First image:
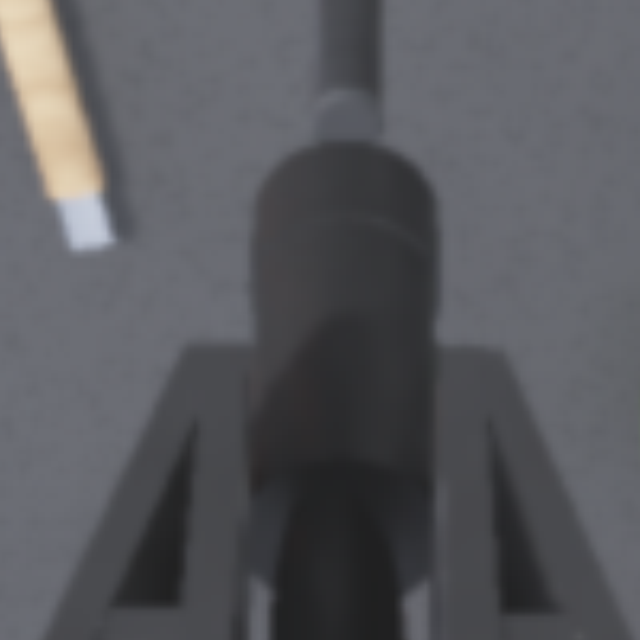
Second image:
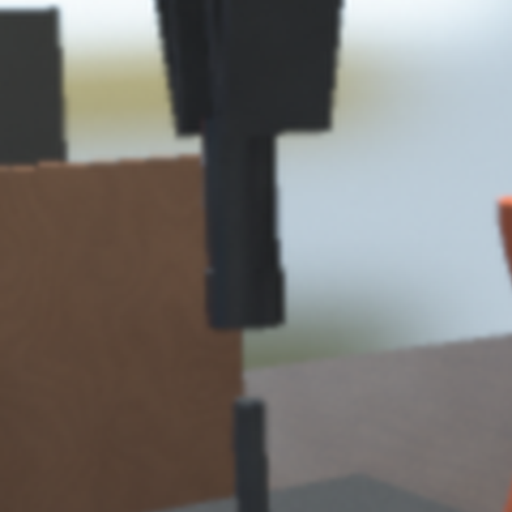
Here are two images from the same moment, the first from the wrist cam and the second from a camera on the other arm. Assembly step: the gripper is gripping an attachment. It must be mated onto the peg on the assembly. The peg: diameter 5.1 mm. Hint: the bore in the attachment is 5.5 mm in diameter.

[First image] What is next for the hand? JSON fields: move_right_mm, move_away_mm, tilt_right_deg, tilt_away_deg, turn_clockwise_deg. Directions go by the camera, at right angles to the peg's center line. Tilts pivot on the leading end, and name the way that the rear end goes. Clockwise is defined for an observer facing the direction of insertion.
{"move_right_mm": 0.0, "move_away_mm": 0.2, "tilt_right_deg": 0, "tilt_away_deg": 0, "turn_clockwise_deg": 0}

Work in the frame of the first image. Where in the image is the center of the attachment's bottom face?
(346, 215)

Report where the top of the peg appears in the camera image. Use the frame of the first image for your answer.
(347, 124)

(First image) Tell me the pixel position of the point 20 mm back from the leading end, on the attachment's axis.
(343, 413)

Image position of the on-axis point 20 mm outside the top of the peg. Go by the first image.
(344, 299)

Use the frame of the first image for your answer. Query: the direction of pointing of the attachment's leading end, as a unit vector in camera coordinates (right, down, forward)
[0.01, -0.55, 0.83]

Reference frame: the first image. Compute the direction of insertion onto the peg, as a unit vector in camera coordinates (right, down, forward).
[0.01, -0.55, 0.84]

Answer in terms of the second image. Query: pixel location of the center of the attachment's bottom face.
(246, 324)

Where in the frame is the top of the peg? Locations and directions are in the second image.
(248, 399)

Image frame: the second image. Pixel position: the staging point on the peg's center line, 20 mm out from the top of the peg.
(243, 265)

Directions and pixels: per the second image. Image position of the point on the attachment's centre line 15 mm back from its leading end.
(242, 222)

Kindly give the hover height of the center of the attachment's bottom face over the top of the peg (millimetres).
11

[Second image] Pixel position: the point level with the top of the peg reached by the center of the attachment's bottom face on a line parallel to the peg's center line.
(249, 399)

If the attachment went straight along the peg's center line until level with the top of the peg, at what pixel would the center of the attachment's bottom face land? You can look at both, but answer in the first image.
(347, 122)

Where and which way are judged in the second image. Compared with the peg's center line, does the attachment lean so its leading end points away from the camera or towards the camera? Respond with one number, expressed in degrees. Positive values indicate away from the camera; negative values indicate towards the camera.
0

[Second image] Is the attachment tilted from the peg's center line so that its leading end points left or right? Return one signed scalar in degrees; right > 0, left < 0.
0
